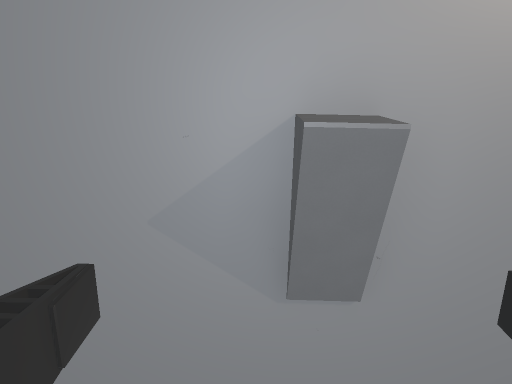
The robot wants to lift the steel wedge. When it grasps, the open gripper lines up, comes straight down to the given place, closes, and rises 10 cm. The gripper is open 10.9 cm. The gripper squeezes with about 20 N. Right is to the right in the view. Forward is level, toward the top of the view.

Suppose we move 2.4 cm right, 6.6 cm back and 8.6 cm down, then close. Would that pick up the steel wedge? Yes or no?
No
